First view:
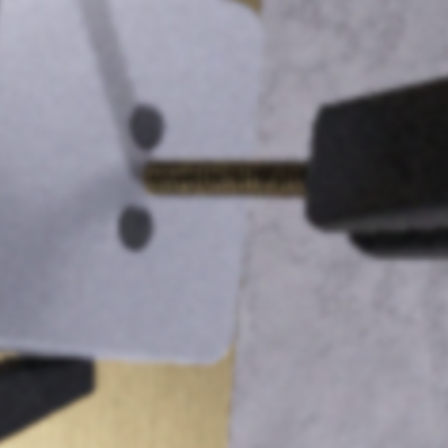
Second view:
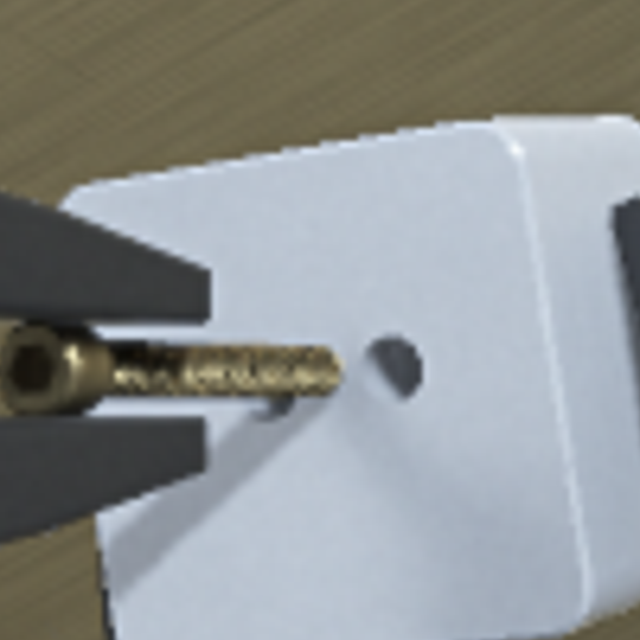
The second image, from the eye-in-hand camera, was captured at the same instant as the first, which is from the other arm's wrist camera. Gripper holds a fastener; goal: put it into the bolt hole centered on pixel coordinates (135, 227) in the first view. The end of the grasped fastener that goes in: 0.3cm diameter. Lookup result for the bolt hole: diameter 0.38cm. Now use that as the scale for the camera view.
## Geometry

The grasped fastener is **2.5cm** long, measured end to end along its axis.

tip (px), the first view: (152, 177)
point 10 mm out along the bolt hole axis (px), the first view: (238, 226)
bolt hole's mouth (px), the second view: (391, 369)
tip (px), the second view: (321, 371)
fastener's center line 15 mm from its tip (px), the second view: (157, 370)
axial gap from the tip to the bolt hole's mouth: 1 mm
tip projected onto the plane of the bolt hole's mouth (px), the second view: (327, 370)
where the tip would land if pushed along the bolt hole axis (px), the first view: (145, 177)

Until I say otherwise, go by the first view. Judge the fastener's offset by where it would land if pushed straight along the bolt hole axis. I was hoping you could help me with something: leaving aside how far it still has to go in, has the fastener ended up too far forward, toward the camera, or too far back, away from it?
back

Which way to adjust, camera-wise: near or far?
Near.

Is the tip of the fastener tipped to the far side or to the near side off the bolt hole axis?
near side

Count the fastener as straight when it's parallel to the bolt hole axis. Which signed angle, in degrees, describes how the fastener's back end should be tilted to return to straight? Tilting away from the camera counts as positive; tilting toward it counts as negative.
-6°

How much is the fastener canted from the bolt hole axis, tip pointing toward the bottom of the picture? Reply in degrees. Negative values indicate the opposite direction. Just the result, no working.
-1

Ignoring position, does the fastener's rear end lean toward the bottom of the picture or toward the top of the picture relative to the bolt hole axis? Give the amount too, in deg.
1 degree down

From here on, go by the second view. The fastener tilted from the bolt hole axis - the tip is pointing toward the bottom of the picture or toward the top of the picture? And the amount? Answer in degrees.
6 degrees down
